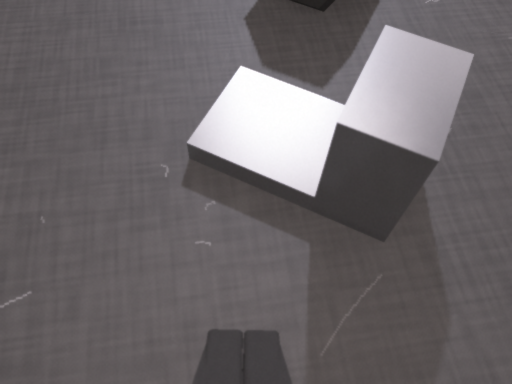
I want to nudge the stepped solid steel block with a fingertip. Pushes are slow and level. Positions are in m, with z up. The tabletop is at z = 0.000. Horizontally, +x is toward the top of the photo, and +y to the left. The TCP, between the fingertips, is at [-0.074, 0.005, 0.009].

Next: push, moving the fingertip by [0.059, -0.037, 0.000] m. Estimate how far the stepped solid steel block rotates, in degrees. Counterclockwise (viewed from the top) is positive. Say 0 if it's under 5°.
25

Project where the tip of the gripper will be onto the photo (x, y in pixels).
[358, 170]

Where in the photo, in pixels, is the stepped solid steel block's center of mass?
[351, 137]

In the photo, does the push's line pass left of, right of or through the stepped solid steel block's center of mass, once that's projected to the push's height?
Right of it
